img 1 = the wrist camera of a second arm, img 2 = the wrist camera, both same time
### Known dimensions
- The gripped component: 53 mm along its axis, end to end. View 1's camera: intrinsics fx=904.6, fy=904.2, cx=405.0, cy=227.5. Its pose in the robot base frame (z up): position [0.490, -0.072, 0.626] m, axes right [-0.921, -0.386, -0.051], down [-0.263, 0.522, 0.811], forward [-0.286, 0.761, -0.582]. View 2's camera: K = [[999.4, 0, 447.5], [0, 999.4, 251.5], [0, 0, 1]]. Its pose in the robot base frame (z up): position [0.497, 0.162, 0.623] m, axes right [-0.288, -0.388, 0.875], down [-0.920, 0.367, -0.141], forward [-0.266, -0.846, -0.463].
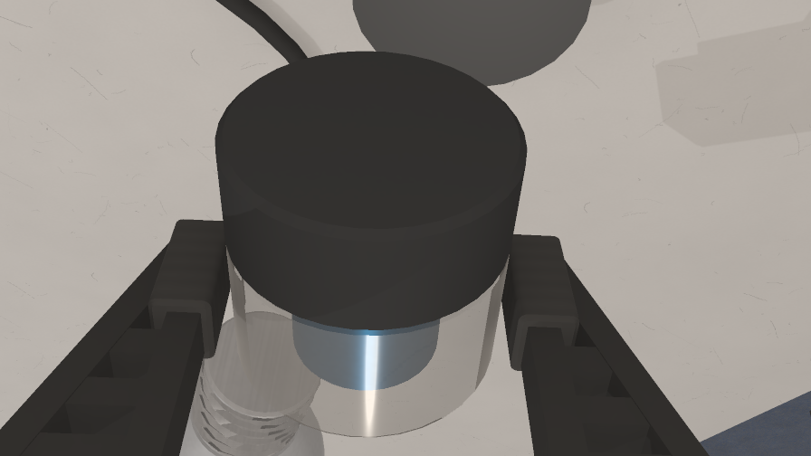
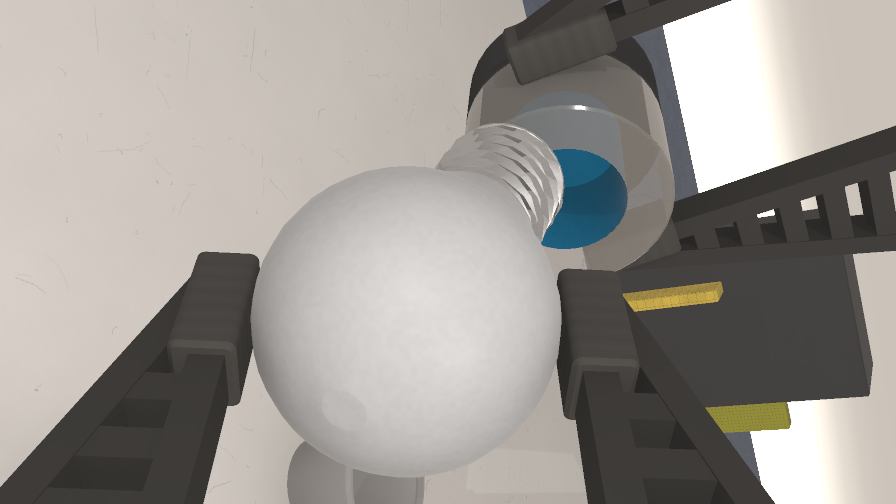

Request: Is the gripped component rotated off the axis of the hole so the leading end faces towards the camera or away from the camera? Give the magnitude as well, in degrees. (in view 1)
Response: towards, 12°
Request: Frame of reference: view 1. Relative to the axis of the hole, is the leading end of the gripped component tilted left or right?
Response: right
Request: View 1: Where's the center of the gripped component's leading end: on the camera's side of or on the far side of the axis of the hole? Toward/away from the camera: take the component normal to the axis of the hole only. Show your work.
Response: View 1: leading end at (264, 360), hole at (365, 332)
View 2: leading end at (505, 178), hole at (565, 200)
Let g be the gap along the axis, d the offset away from view 1's camera, and s the offset to the right in view 1
s ≈ -13.5 mm
In view 1 it looks 4.3 mm out along the axis: 0.66 g - 0.75 d - 0.07 s = 4.3
In view 2 it looks -7.9 mm across the axis (right is positive): -0.98 d + 0.18 s = -7.9
Solving: g = 11.4 mm, d = 5.6 mm
Answer: far side
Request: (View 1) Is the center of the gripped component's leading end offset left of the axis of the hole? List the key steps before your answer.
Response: Leading end at (264, 360), hole at (365, 332)
Gap along the axis ≈ 11.6 mm
Pushed straight in, it lands at (259, 303)
Its miss has a component of 105.2 px left
Scale that way ≈ 7.8 px/mm
Offset = 105.2 / 7.8 = 13.5 mm
Answer: yes
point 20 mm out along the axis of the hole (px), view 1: (362, 425)
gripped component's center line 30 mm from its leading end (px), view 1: (235, 444)
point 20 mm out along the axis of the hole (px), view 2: (568, 286)
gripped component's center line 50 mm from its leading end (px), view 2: (355, 394)
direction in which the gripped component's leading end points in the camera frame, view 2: [0.33, -0.46, 0.82]
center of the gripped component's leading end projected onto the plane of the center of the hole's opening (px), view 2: (507, 133)
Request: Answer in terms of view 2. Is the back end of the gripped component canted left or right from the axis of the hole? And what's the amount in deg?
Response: left, 15°
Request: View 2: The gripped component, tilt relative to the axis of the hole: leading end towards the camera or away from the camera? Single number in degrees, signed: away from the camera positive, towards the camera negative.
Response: 9
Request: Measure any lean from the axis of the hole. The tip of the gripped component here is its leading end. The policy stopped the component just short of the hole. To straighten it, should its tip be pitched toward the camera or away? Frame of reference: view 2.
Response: Its tip should be pitched toward the camera.
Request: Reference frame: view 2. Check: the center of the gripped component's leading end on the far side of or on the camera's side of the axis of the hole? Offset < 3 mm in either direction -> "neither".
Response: camera's side
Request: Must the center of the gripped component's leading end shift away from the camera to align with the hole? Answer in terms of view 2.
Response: yes
